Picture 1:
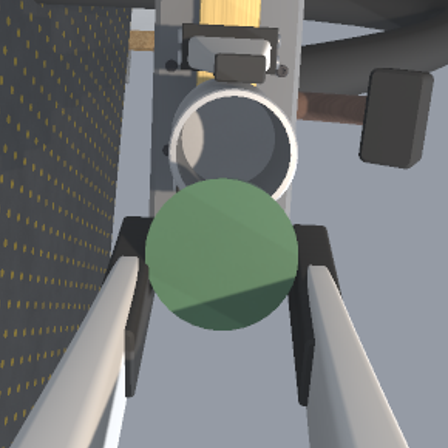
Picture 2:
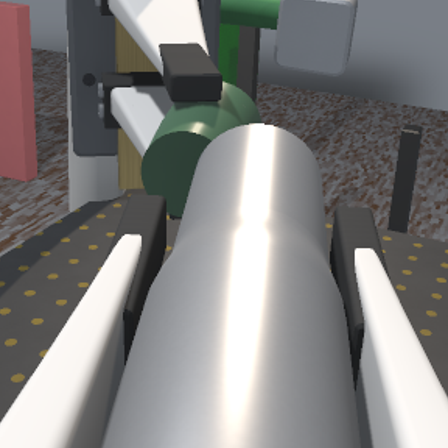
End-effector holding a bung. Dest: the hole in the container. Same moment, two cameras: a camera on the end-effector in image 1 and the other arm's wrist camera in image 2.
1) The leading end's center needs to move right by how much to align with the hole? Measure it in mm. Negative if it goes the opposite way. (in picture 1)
0.9

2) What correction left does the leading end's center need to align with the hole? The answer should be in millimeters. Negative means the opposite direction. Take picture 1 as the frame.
-0.9

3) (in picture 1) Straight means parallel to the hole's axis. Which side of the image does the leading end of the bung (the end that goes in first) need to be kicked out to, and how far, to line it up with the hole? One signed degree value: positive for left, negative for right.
4°

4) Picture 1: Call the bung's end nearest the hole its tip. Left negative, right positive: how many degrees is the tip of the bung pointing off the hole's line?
4°

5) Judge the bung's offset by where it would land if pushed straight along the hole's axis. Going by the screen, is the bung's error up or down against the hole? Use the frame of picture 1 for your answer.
The error is down on the screen.

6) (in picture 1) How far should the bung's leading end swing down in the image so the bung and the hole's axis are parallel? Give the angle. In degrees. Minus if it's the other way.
-5
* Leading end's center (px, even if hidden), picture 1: (229, 228)
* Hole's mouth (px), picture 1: (233, 154)
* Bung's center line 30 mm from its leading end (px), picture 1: (222, 250)
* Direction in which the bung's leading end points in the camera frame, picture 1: [0.04, -0.07, 1.00]
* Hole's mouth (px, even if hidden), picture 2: (257, 182)
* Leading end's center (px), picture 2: (186, 175)
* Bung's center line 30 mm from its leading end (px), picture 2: (211, 133)
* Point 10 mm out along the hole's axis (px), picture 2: (259, 163)
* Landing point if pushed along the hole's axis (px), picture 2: (185, 178)
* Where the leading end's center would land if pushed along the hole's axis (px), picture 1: (228, 227)
